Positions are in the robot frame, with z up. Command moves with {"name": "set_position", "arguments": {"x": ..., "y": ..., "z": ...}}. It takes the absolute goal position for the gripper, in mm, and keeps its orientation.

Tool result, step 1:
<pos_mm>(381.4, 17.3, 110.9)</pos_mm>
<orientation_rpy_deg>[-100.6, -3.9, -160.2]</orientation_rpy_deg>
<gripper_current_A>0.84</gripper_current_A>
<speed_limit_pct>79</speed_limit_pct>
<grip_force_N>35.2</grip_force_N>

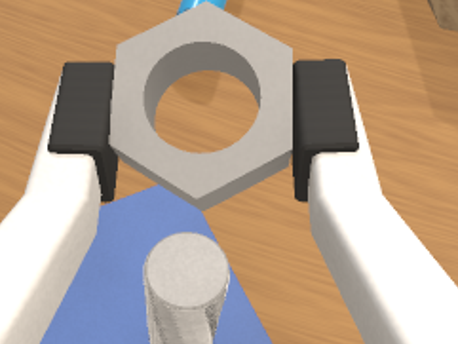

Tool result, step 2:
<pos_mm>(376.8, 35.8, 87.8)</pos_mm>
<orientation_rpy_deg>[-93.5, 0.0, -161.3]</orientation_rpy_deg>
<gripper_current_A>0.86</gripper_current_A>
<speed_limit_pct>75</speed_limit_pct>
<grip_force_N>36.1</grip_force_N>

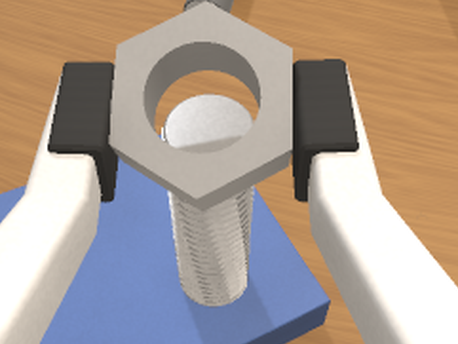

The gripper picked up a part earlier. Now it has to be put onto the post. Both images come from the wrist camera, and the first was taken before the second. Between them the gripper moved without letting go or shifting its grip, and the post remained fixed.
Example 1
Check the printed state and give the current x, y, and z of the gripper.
(376.8, 35.8, 87.8)

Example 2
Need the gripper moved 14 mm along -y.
{"name": "set_position", "arguments": {"x": 376.8, "y": 21.8, "z": 87.8}}

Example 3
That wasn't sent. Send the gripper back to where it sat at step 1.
{"name": "set_position", "arguments": {"x": 381.4, "y": 17.3, "z": 110.9}}
